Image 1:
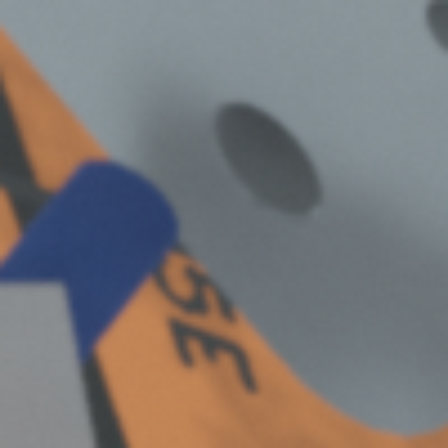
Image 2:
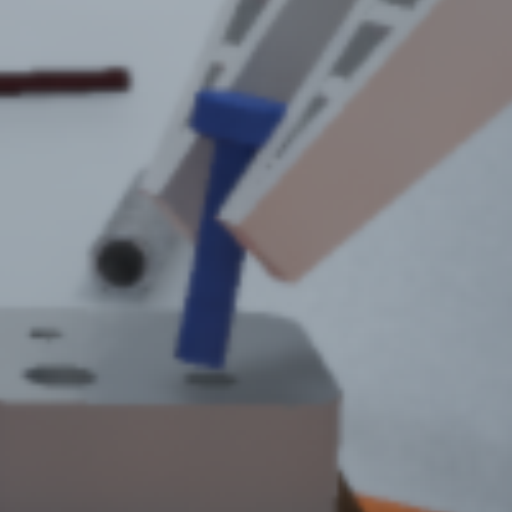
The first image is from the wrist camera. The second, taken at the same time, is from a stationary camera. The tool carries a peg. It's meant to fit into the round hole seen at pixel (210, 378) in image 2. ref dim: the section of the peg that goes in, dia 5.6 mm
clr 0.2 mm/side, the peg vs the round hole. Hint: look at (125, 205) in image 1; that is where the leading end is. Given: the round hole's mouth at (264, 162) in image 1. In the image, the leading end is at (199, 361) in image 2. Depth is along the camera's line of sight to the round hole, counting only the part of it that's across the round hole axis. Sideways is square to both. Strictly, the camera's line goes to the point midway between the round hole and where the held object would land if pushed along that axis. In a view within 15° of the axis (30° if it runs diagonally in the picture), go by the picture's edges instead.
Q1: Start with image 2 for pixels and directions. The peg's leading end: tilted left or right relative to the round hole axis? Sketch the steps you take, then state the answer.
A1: Leading end at (199, 361)
20 mm back along its center line: (233, 184)
If it were straight, that would be at (207, 184)
The difference has a component of 25.5 px right
At about 9.08 px/mm, that's 25.5 / 9.08 = 2.8 mm
Its tail end leans asin(2.8 / 20) = 8° that way, so its leading end points left
Answer: Left

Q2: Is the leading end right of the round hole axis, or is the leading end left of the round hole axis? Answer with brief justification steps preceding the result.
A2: Leading end at (199, 361), round hole at (210, 378)
Gap along the axis ≈ 3.5 mm
Pushed straight in, it lands at (197, 392)
Its miss has a component of 12.5 px left
Scale that way ≈ 8.96 px/mm
Offset = 12.5 / 8.96 = 1.4 mm
Answer: Left

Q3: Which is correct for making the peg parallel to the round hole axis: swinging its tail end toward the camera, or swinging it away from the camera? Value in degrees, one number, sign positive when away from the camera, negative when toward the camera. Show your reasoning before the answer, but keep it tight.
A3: If it were straight, the peg would be seen about 74° from end-on
It's seen about 80° from end-on
Its tail end leans 80 - 74 = 6° away from the camera, so its leading end points toward the camera
Answer: -6

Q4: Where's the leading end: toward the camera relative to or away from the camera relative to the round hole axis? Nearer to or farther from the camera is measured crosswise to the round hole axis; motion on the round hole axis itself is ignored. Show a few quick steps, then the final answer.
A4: Image 2: leading end at (199, 361), round hole at (210, 378)
Image 1: leading end at (125, 205), round hole at (264, 162)
Let g be the gap along the axis, d the offset away from image 2's camera, and s the offset to the right in image 2
s ≈ -1.4 mm
In image 2 it looks 1.8 mm out along the axis: 0.96 g + 0.28 d = 1.8
In image 1 it looks 5.8 mm out along the axis: 0.85 g - 0.51 d + 0.11 s = 5.8
Solving: g = 3.6 mm, d = -5.8 mm
Answer: Toward
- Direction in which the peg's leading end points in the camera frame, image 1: [0.55, -0.69, 0.47]
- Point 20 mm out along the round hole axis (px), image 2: (219, 204)
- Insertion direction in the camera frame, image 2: [-0.04, 0.99, 0.12]
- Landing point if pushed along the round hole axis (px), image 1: (177, 160)
